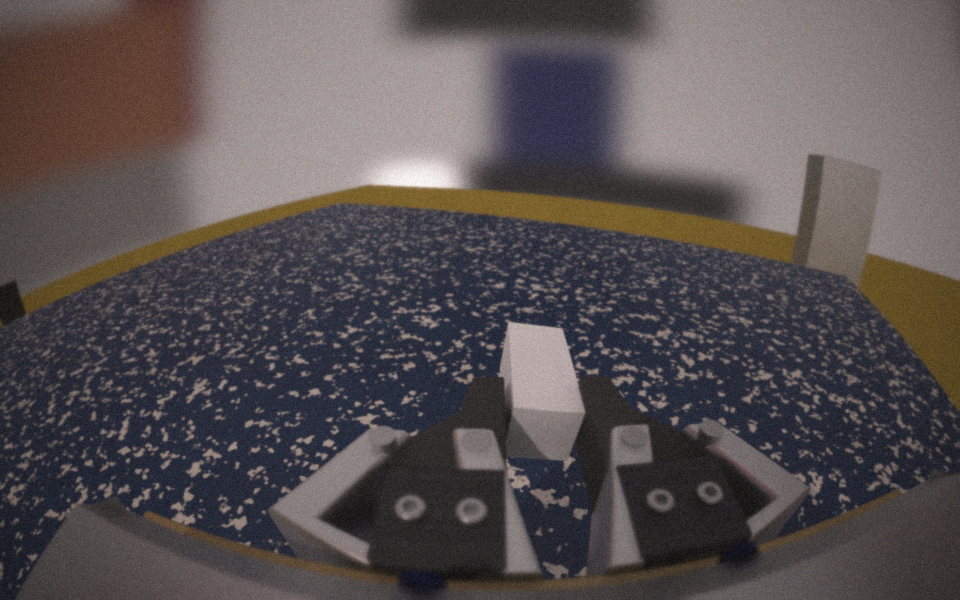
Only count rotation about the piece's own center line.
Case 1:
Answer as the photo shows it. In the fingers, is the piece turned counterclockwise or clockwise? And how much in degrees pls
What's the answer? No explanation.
Clockwise, 7°
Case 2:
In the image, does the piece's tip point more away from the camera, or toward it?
Away
